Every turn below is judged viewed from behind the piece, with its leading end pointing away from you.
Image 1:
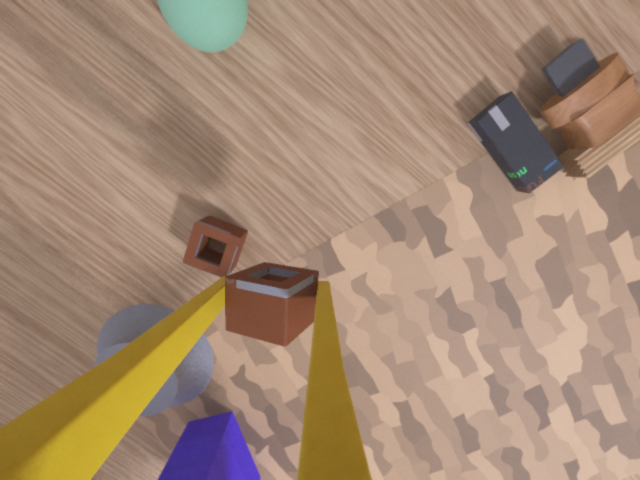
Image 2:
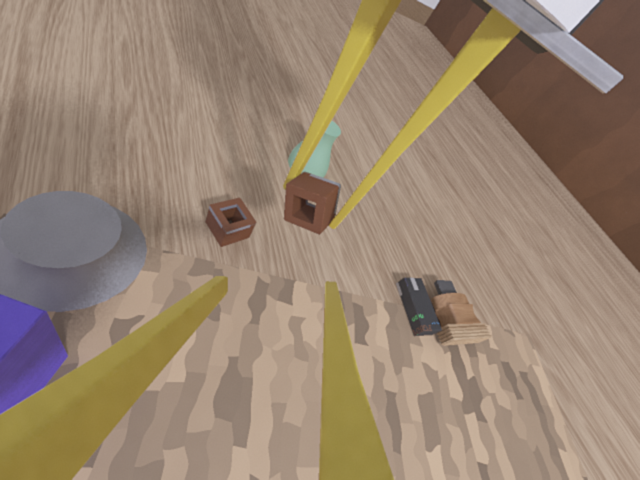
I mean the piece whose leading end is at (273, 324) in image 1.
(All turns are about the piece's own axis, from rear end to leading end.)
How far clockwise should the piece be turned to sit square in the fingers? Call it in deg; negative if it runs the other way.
-22.5
